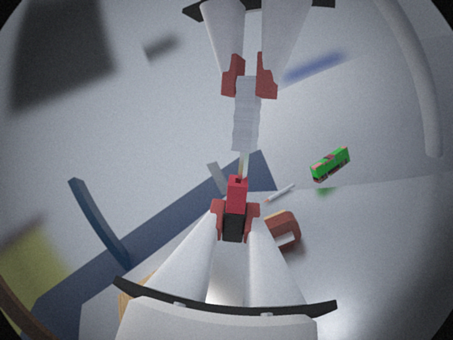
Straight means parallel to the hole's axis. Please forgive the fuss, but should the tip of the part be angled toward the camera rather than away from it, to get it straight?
No

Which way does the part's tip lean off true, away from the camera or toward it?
Toward

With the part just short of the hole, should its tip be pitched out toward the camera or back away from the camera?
Back away from the camera

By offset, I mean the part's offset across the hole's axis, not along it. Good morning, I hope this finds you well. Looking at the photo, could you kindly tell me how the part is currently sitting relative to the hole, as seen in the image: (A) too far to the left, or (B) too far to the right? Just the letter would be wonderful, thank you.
B

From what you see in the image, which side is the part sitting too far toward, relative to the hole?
The right

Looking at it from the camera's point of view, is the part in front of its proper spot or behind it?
behind

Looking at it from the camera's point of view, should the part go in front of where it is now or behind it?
front

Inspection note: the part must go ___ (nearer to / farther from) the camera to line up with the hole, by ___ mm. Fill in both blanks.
Nearer to, 4 mm
